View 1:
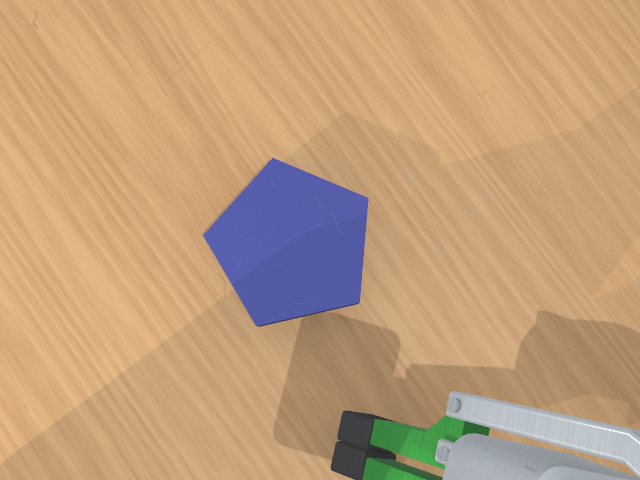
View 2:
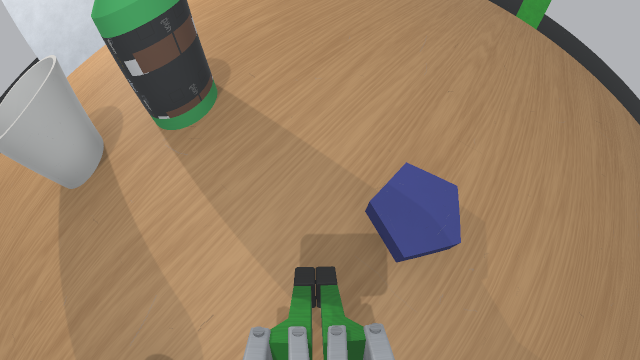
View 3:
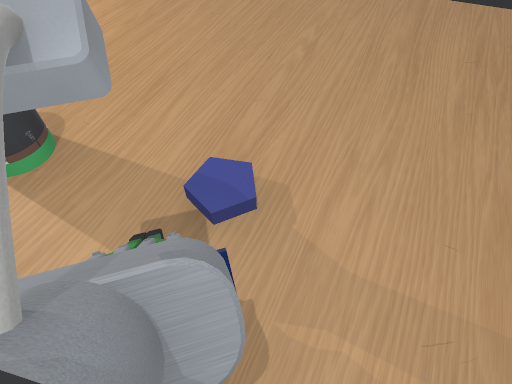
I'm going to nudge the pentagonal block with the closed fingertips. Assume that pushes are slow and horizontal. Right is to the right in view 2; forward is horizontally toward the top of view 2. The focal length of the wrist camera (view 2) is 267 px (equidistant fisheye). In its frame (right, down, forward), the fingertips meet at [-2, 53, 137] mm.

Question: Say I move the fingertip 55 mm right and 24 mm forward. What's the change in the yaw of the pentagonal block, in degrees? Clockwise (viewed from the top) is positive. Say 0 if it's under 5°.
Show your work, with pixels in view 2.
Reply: The push goes from [315, 279] to [409, 235].
In view 2, it goes mostly right.
The center of mass is at [417, 213].
The push's line passes below the center of mass.
Pushing right, below the center of mass, turns it counterclockwise.
Answer: -19
